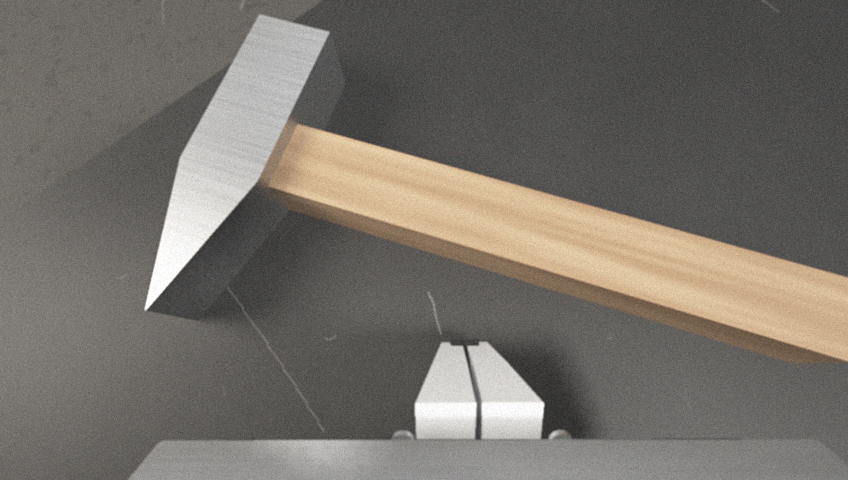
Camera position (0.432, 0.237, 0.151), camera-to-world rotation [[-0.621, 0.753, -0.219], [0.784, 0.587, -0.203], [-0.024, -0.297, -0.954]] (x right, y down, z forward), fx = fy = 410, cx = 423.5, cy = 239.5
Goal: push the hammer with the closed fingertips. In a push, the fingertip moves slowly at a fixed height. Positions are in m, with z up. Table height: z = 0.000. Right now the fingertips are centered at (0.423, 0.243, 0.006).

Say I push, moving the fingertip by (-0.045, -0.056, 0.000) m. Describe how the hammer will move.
It slides, and turns counterclockwise by about 25° (seen from above).

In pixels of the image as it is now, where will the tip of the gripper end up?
(417, 173)

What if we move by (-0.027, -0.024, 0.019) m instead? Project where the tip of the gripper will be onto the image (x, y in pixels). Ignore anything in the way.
(458, 240)

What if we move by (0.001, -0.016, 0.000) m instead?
(425, 331)
